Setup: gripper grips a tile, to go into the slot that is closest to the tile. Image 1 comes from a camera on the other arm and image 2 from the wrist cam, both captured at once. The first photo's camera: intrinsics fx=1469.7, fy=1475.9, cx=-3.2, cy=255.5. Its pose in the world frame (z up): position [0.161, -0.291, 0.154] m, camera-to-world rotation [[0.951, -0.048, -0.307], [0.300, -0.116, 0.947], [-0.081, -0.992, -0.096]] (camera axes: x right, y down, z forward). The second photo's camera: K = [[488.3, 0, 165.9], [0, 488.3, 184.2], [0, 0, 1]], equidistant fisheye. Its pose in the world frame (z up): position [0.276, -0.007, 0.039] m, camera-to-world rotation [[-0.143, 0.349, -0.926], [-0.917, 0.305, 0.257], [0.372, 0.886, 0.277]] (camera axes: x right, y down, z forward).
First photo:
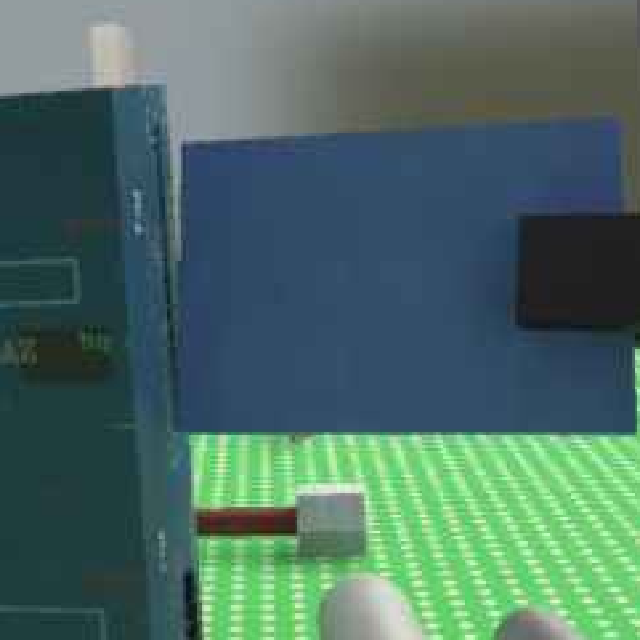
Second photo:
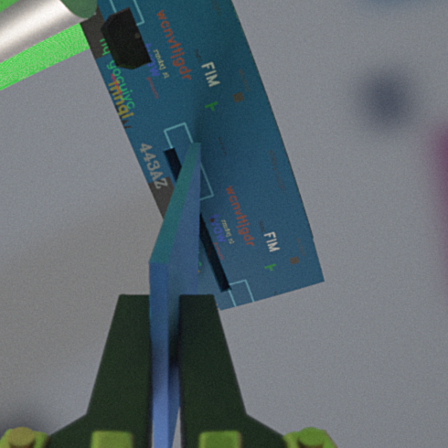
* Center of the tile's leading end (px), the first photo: (179, 285)
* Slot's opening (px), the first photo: (167, 277)
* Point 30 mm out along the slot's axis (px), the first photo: (300, 272)
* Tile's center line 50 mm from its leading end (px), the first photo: (406, 278)
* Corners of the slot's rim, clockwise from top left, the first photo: (154, 129), (158, 128), (179, 422), (175, 426)
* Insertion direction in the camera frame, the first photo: [-0.95, 0.05, 0.31]
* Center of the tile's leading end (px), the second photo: (194, 223)
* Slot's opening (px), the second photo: (199, 223)
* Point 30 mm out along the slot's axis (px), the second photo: (192, 259)
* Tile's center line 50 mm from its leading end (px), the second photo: (180, 288)
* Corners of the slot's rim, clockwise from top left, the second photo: (163, 150), (174, 147), (230, 288), (221, 291)
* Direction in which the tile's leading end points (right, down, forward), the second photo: [0.14, -0.34, 0.93]
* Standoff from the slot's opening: 3 mm
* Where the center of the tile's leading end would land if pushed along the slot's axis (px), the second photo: (195, 220)
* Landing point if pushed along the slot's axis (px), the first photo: (168, 286)
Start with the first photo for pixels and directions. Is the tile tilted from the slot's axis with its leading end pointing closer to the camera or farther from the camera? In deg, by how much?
Farther, 1°
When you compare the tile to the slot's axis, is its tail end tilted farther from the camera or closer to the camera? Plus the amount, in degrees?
Closer, 1°
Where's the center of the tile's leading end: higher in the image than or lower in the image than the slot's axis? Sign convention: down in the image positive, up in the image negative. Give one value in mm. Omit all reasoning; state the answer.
2
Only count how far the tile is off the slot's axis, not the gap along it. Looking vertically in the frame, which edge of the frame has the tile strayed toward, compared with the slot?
The bottom edge
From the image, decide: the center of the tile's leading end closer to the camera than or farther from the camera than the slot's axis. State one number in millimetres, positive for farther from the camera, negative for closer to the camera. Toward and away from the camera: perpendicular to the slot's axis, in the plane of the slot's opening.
1
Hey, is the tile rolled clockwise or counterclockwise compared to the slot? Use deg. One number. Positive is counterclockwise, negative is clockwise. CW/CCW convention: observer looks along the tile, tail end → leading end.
-22
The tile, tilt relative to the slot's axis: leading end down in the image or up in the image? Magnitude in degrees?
Up, 1°
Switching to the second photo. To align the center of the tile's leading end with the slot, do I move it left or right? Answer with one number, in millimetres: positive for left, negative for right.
-2
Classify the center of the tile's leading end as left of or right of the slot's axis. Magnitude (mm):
Left, 2 mm
